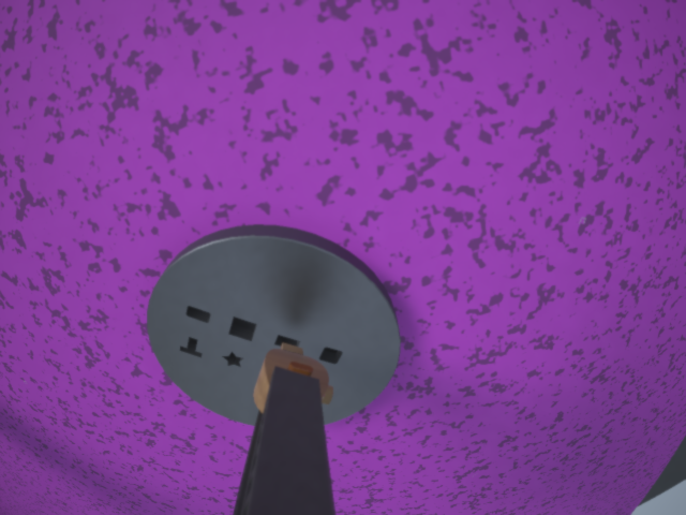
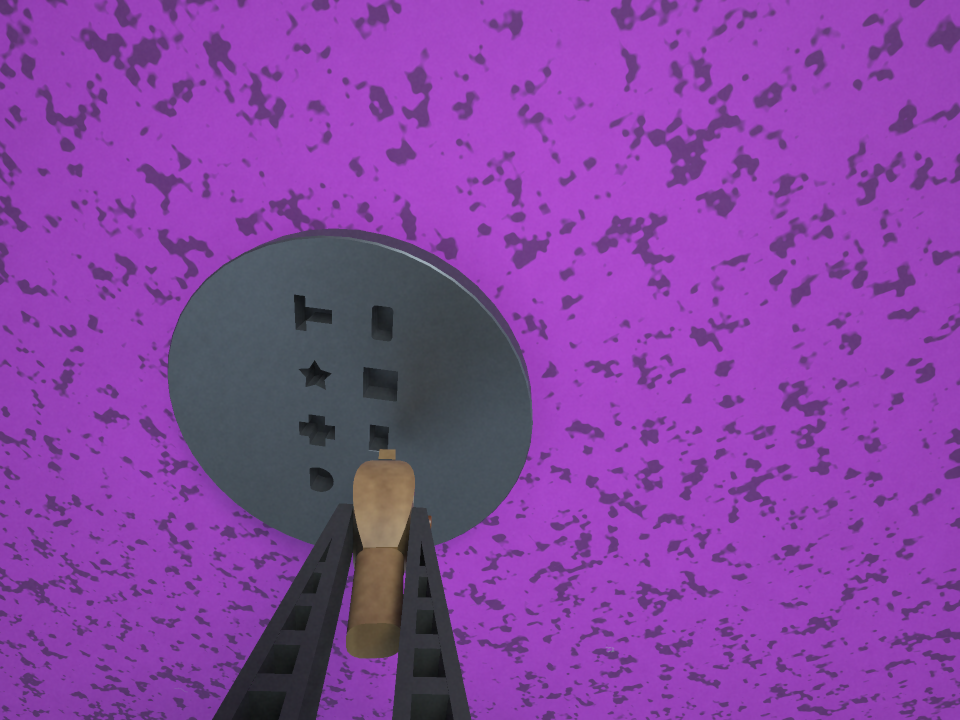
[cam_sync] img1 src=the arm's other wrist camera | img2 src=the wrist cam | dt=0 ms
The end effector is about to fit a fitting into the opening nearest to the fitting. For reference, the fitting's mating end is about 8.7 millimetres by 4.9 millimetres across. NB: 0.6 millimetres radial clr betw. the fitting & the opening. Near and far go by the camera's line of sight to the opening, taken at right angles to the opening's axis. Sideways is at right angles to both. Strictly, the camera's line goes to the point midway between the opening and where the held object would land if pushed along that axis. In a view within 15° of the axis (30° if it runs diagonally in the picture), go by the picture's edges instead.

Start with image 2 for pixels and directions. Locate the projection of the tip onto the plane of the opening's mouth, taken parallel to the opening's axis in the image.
[393, 443]
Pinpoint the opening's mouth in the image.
[378, 438]
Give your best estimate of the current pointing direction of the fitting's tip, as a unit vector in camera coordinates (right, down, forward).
[-0.10, -0.46, 0.88]
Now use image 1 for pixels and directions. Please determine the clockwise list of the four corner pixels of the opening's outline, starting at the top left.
[278, 334], [300, 341], [295, 351], [274, 344]
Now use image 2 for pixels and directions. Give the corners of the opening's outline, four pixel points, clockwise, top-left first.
[369, 424], [388, 427], [387, 452], [368, 450]
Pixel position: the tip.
[387, 460]
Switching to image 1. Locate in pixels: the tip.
[291, 349]
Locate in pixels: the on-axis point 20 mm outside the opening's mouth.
[282, 376]
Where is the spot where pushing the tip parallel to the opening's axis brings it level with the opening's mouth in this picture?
[292, 335]
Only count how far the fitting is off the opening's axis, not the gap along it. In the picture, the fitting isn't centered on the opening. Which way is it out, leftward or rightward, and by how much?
Rightward, 2 mm
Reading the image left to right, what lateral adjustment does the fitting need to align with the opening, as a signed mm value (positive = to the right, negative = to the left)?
-2 mm
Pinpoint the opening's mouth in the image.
[287, 343]
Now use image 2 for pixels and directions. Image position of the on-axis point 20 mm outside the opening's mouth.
[361, 479]
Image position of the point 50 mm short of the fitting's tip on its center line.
[376, 608]
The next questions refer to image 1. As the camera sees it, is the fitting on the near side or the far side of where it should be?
the near side
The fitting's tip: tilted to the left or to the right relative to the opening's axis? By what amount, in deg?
Left, 3°
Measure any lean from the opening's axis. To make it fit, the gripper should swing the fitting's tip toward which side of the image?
Right
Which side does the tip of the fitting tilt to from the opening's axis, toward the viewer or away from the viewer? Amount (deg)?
Away, 10°
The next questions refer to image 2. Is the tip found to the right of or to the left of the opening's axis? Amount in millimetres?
Right, 5 mm
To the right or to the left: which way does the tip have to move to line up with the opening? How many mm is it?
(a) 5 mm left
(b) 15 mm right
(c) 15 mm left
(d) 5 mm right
a
